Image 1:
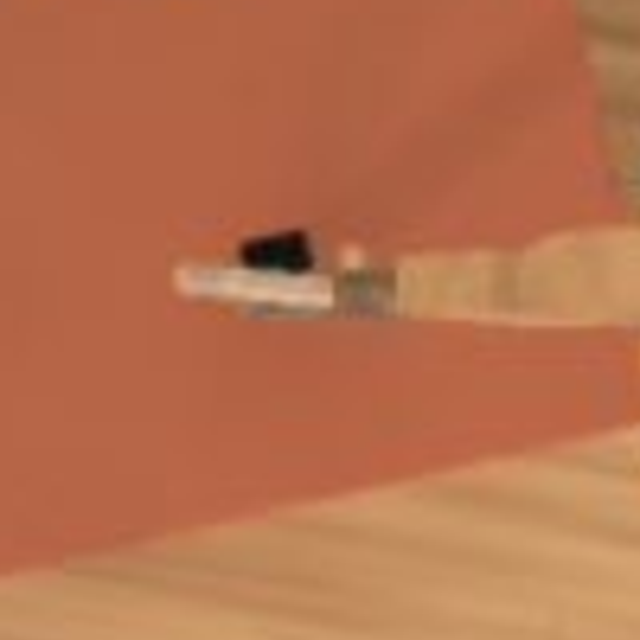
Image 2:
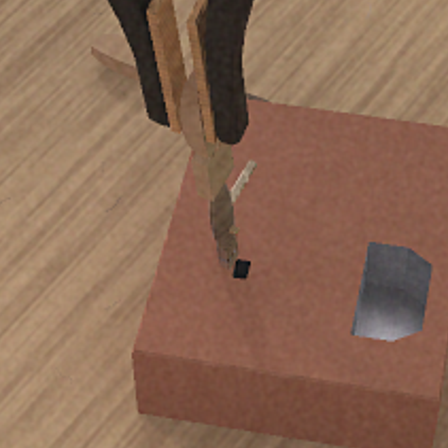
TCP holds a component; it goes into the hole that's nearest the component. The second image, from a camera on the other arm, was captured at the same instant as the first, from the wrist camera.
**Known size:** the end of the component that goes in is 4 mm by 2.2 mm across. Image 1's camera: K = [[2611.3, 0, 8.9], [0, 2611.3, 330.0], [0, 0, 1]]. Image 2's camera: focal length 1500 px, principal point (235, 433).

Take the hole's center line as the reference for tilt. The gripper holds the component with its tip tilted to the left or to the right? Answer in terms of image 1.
The tip is tilted to the left.

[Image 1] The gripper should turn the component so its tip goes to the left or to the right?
So the tip goes to the right.

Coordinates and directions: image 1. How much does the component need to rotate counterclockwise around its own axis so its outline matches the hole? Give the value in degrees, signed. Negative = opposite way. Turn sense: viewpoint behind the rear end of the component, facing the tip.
18

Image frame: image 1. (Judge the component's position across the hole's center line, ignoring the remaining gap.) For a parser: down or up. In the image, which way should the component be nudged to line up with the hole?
up
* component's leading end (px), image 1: (266, 301)
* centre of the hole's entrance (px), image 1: (276, 256)
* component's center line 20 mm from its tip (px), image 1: (396, 294)
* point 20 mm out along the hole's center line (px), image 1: (338, 247)
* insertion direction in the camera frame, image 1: [-0.08, 0.00, 1.00]
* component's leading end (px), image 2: (229, 260)
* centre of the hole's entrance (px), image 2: (241, 269)
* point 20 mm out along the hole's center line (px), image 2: (241, 198)
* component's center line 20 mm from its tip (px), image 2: (220, 206)
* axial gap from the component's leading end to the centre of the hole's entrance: 0.6 mm
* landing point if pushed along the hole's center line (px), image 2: (229, 261)
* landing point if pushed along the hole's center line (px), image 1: (265, 301)

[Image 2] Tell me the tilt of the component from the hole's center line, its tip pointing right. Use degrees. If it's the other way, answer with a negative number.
4

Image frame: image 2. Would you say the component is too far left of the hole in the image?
Yes

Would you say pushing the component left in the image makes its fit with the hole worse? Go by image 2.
Yes
